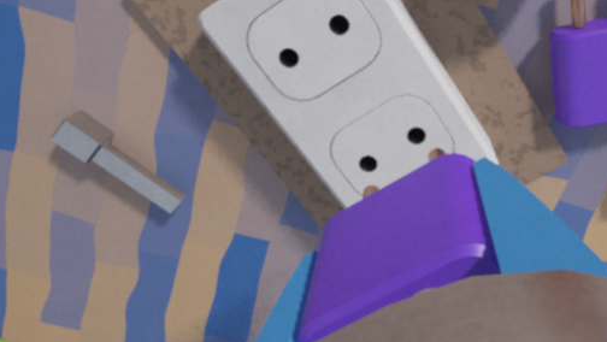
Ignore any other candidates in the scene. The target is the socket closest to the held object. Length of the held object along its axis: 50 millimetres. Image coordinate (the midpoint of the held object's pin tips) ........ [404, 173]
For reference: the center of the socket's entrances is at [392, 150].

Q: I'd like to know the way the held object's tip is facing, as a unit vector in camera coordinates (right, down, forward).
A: [0.00, -0.37, 0.93]

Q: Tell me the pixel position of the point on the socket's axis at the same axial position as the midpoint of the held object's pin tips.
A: [389, 221]

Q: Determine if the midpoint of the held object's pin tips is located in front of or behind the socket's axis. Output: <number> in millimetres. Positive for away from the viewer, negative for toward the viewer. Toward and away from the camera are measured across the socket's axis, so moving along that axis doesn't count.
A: -13.8

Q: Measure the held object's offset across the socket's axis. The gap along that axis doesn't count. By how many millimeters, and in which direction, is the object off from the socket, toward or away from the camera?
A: 13.8 mm toward the camera

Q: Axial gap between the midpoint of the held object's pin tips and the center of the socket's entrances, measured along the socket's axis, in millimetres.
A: 41.6 mm

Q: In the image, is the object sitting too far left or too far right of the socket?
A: Right

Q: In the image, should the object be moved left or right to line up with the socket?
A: Left

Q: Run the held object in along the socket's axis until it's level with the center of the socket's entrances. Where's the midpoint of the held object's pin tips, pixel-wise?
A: [403, 111]
